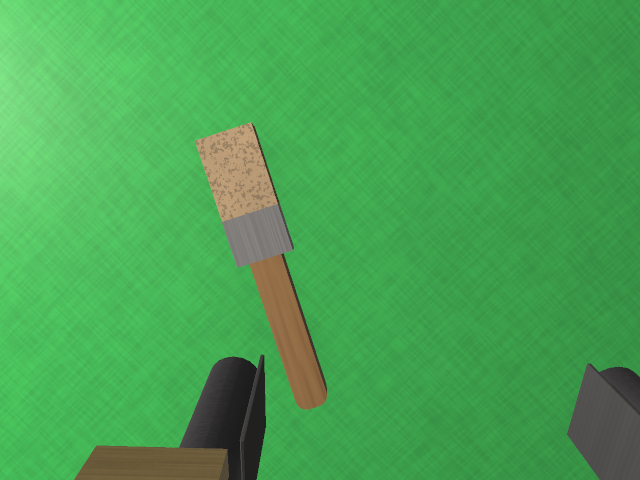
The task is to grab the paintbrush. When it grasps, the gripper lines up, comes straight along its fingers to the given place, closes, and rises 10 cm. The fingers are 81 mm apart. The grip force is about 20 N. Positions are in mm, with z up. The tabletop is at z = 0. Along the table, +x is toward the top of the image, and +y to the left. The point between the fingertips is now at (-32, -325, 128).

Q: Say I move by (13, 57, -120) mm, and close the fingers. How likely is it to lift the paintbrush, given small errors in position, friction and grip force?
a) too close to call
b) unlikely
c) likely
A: c

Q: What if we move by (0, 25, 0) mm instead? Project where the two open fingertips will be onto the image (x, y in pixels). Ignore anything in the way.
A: (170, 391) and (481, 399)

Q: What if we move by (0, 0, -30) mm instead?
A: (277, 351) and (519, 357)

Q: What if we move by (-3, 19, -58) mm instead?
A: (238, 333) and (439, 338)

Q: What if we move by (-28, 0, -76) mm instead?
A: (288, 376) and (467, 381)
